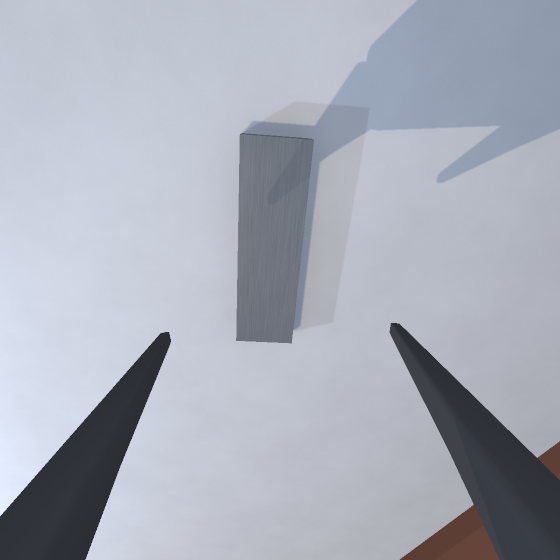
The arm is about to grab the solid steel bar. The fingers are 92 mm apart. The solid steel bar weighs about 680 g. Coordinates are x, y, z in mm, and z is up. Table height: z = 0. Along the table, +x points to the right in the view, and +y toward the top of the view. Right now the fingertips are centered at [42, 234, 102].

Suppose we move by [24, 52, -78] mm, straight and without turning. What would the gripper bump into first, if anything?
Nothing

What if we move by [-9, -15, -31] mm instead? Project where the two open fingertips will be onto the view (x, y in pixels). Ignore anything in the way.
[172, 324] and [348, 317]

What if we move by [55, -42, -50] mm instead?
[292, 342] and [442, 336]

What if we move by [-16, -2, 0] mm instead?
[132, 340] and [351, 332]

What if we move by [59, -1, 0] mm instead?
[311, 336] and [527, 327]

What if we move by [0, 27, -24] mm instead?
[175, 254] and [382, 246]

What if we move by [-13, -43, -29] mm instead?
[173, 369] and [339, 362]

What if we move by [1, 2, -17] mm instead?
[181, 312] and [380, 304]

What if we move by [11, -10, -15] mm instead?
[205, 334] and [399, 326]
